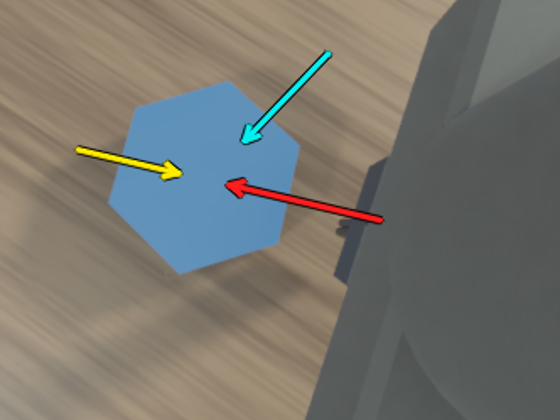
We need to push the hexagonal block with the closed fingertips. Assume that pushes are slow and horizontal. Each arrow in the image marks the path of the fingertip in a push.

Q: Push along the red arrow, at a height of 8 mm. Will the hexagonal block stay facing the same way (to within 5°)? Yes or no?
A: Yes
